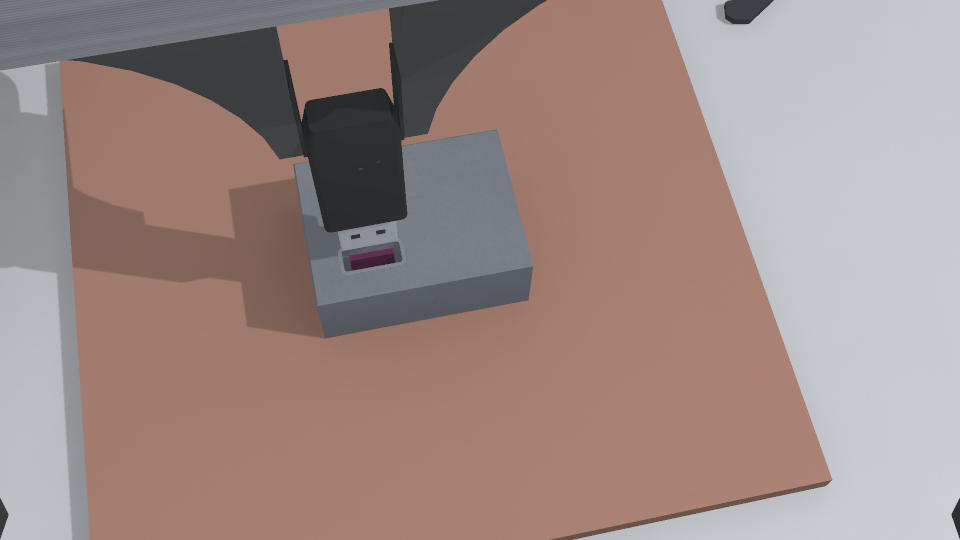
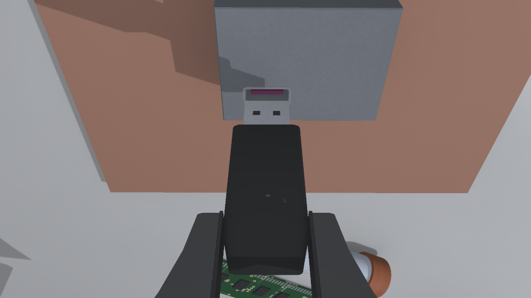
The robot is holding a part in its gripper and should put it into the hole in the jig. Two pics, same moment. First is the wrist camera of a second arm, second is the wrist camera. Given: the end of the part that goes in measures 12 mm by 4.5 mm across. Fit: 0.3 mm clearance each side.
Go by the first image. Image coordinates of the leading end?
(368, 237)
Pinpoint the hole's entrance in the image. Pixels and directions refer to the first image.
(372, 256)
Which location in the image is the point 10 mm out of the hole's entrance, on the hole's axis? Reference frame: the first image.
(368, 234)
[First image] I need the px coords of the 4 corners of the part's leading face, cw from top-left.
(338, 232), (394, 222), (398, 241), (341, 251)
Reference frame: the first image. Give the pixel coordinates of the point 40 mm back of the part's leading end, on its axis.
(352, 137)
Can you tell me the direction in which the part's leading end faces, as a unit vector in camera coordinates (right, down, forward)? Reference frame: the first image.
[-0.02, 0.42, 0.91]
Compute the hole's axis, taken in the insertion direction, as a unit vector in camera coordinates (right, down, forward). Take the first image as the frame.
[-0.02, 0.44, 0.90]
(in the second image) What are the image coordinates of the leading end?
(266, 106)
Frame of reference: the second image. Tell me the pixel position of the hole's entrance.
(267, 96)
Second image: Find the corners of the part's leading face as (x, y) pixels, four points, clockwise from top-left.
(244, 100), (288, 100), (287, 113), (245, 112)
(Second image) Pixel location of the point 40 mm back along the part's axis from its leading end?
(265, 226)
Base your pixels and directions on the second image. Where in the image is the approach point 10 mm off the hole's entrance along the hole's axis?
(267, 117)
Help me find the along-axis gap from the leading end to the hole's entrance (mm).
6.6 mm
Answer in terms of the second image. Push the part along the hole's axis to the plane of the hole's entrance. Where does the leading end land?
(266, 93)
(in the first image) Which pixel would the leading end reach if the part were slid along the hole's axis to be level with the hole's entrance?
(370, 251)
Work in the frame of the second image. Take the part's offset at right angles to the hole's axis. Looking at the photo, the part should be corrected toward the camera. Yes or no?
No
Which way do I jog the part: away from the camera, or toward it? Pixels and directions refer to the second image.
away
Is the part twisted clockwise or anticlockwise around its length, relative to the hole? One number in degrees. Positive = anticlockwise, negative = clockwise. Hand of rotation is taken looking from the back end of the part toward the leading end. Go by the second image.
0
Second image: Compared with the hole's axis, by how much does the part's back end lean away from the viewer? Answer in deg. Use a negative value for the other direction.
1
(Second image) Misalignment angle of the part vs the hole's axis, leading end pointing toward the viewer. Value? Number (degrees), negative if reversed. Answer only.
1
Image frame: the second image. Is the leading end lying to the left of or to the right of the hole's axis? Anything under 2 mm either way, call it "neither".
neither
